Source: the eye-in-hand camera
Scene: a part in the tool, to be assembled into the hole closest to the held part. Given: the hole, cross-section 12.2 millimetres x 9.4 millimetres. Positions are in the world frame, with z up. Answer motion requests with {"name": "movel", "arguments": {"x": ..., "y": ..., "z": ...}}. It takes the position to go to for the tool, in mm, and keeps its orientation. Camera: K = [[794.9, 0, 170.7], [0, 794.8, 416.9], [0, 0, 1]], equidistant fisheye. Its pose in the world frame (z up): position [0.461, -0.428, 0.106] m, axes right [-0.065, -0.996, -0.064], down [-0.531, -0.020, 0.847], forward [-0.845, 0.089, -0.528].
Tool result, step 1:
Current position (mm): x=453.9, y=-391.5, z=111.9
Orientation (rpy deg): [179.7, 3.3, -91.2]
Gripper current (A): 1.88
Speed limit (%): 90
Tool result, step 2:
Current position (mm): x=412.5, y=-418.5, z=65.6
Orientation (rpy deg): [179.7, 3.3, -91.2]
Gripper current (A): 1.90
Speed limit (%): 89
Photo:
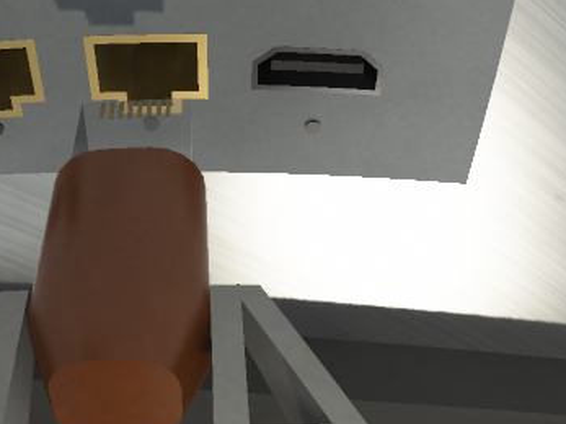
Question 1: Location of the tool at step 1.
x=453.9, y=-391.5, z=111.9

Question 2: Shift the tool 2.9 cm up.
{"name": "movel", "arguments": {"x": 412.5, "y": -418.5, "z": 94.6}}

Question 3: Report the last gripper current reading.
1.90 A
